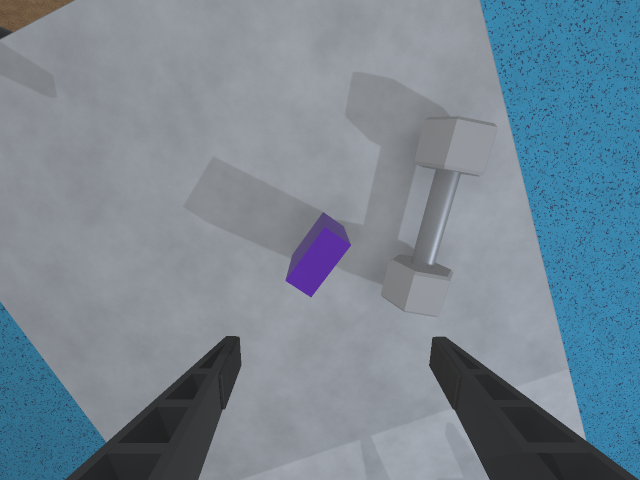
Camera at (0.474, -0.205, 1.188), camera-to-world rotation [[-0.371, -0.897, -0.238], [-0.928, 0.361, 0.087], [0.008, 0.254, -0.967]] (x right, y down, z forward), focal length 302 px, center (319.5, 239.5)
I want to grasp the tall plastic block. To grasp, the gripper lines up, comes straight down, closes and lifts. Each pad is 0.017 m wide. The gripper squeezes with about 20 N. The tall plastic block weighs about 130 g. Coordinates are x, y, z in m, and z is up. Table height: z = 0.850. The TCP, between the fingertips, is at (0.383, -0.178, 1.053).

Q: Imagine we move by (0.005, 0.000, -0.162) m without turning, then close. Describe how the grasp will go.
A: It's held firmly, and lifts cleanly.

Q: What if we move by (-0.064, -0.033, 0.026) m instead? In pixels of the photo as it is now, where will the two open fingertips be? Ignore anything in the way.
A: (350, 473) and (556, 473)

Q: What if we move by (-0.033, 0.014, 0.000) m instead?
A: (243, 408) and (422, 408)
